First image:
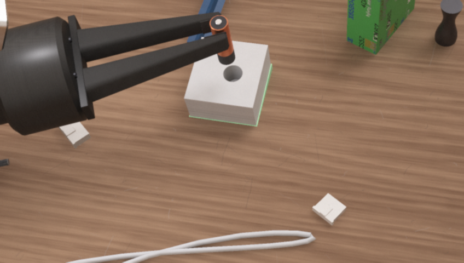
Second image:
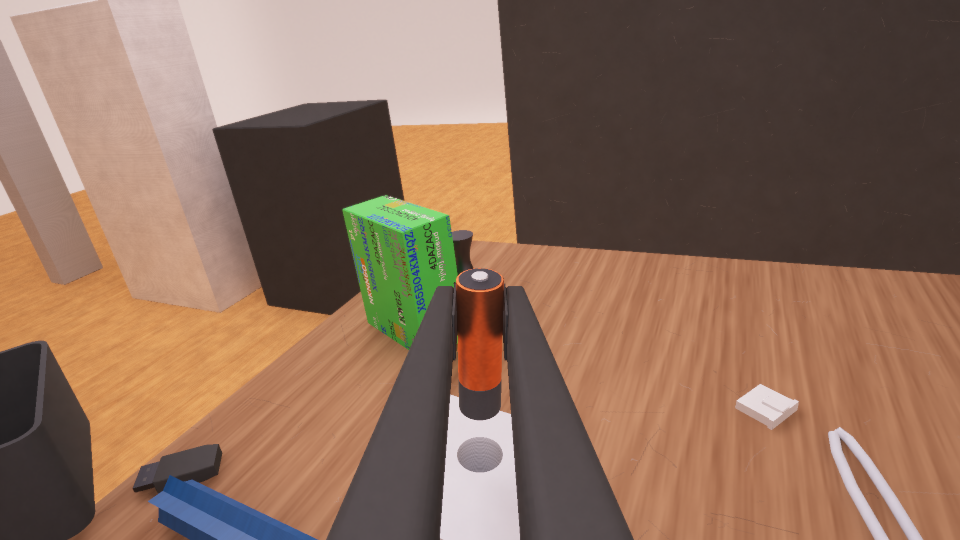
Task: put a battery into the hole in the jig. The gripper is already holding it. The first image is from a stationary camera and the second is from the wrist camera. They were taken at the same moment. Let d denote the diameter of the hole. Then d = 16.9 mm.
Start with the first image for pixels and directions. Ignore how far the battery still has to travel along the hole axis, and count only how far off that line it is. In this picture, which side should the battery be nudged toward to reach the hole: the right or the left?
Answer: It should be nudged toward the right.
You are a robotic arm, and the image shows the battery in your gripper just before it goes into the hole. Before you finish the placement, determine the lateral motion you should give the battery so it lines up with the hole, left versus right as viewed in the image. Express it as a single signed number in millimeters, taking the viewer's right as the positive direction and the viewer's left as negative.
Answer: +2.0 mm
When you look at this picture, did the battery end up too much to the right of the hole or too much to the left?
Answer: left
